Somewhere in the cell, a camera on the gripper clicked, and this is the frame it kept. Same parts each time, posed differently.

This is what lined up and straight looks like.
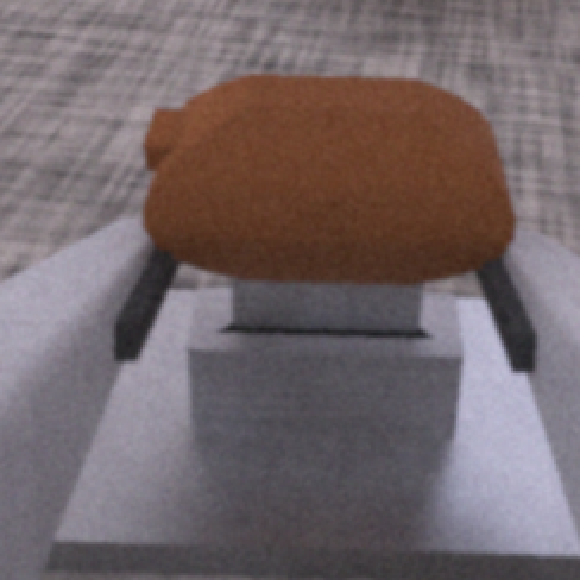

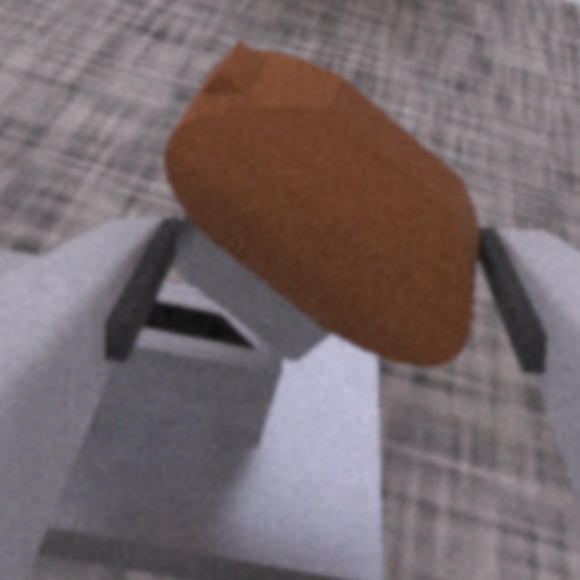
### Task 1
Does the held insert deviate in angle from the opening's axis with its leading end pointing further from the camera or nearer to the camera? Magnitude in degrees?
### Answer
4° further
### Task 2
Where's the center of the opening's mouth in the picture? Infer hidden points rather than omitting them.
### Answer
(156, 315)

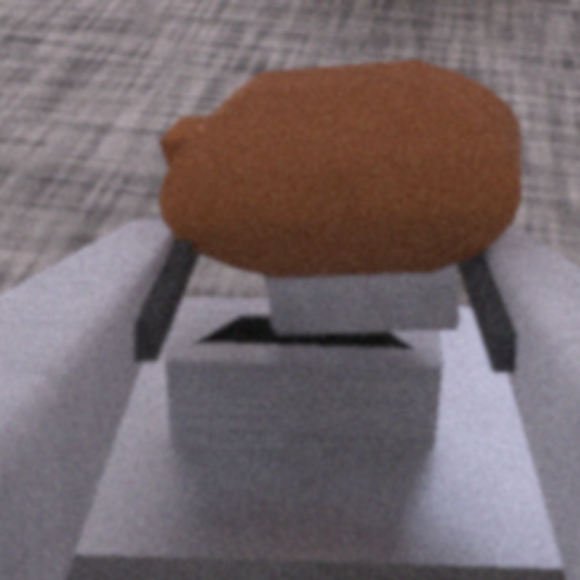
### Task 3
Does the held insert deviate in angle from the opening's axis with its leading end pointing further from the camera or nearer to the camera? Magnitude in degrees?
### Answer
10° nearer
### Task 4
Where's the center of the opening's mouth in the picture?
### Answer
(305, 330)

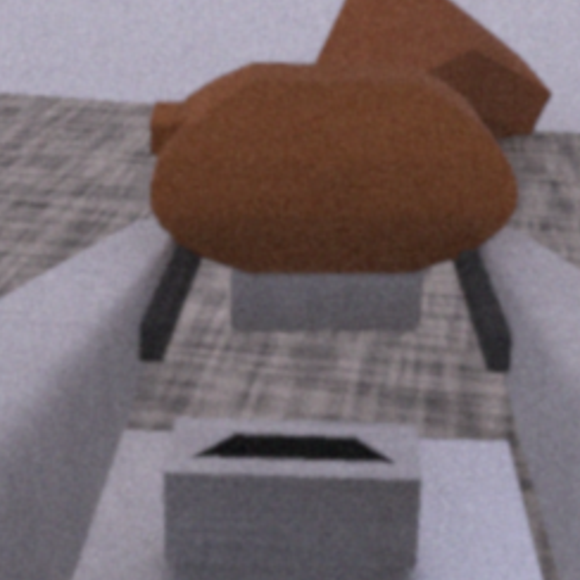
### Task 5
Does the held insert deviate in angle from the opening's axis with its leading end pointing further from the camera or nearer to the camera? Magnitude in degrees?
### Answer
0°
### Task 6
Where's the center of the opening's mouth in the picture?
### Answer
(294, 447)

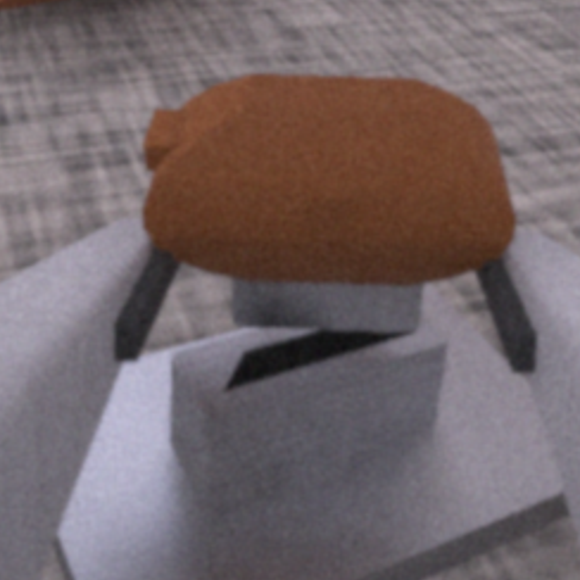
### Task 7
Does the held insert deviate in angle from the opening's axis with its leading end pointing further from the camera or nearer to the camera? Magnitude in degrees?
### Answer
2° further
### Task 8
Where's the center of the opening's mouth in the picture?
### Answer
(313, 347)

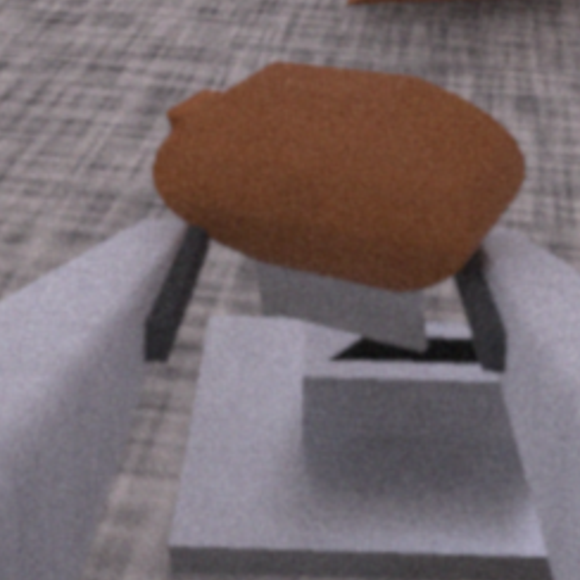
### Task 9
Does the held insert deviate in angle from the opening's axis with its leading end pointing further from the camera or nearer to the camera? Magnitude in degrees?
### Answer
7° nearer
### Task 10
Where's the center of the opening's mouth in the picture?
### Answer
(423, 349)

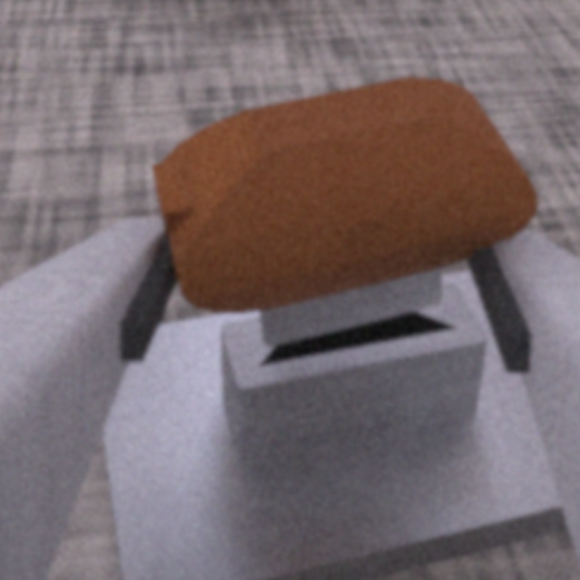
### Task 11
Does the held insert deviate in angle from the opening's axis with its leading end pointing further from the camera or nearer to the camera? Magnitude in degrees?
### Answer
6° further
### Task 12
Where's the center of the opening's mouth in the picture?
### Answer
(354, 332)

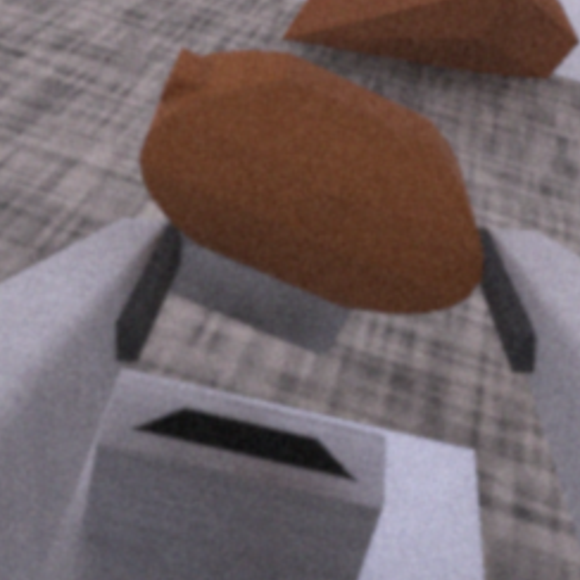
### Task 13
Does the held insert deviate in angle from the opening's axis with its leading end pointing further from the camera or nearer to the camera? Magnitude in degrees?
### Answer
4° nearer
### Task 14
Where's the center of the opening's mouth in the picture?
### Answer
(248, 438)
